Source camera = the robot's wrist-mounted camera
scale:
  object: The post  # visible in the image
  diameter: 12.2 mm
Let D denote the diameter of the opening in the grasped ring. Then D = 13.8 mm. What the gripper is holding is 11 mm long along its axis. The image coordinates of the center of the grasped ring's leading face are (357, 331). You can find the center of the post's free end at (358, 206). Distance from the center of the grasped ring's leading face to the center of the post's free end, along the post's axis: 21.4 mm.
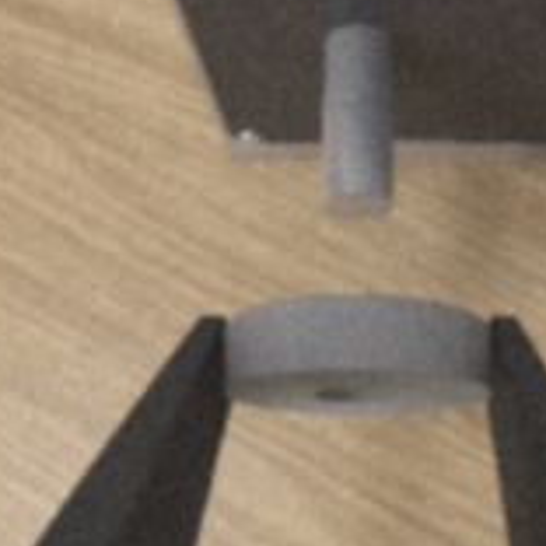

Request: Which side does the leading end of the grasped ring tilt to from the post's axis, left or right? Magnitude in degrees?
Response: 0°

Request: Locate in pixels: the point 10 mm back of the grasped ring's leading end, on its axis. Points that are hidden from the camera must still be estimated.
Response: (357, 391)

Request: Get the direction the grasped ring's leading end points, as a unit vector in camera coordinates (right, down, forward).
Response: [0.01, -0.98, 0.18]

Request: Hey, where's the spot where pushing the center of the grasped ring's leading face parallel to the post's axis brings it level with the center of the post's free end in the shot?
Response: (358, 210)

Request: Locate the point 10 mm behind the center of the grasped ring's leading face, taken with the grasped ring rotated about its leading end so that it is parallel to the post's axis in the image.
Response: (357, 391)
